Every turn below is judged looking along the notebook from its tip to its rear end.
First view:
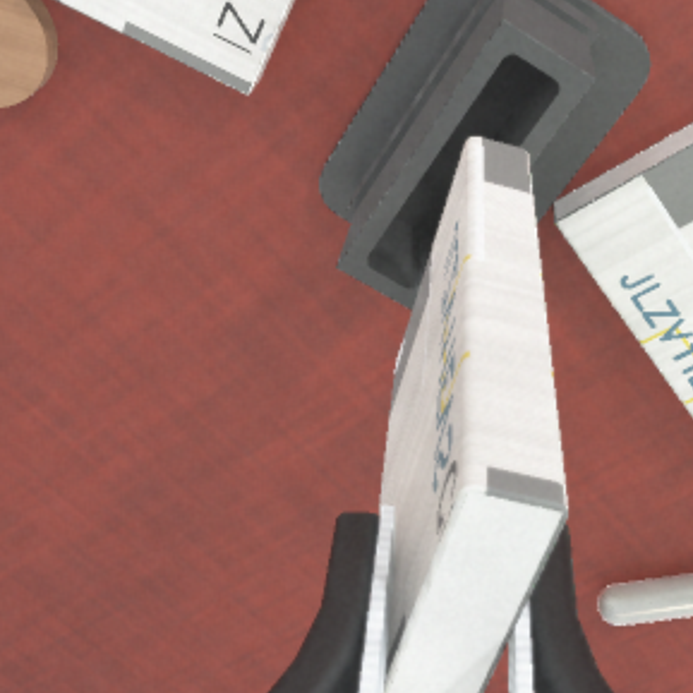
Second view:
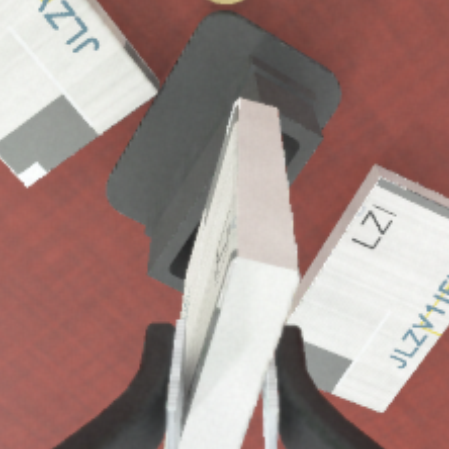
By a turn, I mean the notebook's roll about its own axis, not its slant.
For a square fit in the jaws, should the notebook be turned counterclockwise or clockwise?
Clockwise

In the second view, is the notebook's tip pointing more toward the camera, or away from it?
Away

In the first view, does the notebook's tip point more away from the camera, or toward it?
Away
